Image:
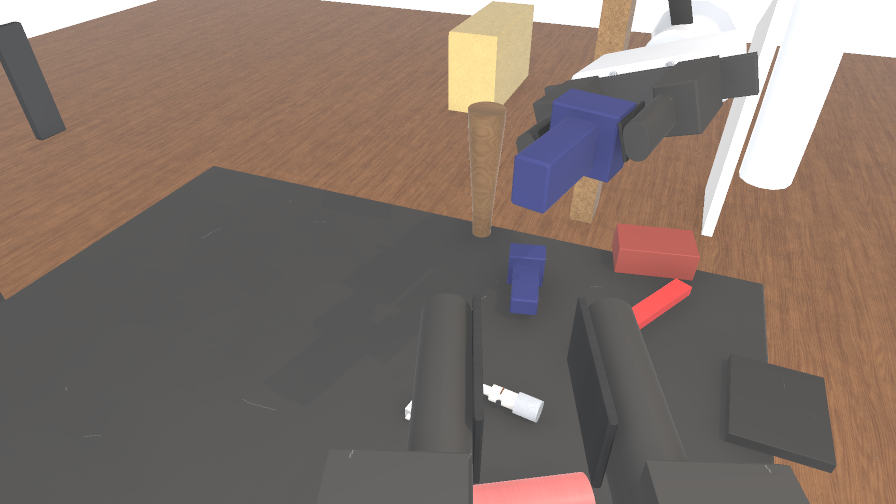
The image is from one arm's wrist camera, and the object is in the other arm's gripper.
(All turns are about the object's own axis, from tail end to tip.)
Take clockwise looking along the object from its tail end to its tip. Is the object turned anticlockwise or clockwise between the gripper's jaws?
Anticlockwise
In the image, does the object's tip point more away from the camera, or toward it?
Toward
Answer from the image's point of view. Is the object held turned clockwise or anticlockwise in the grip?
Clockwise
